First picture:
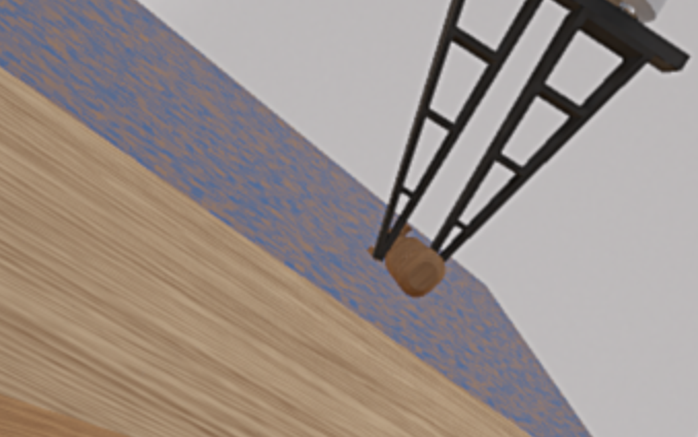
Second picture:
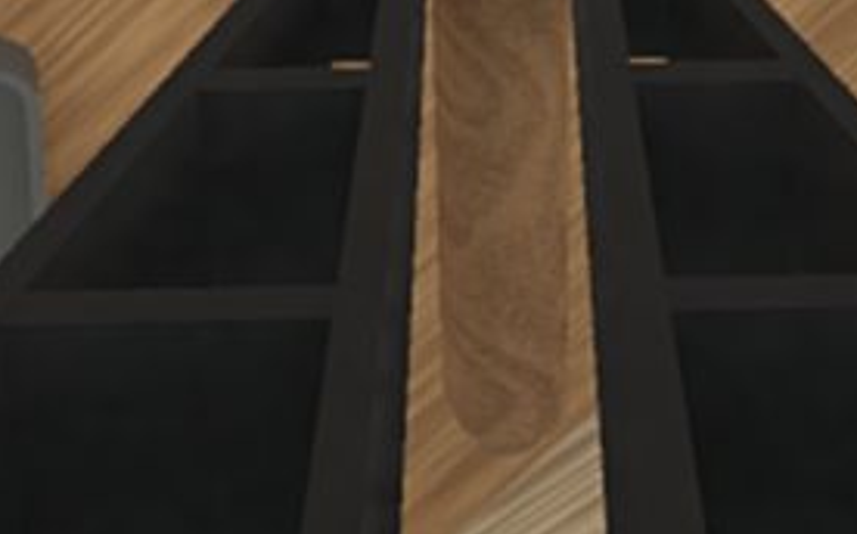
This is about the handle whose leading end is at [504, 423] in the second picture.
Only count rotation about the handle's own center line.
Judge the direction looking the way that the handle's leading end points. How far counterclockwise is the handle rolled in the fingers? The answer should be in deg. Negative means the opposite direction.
17
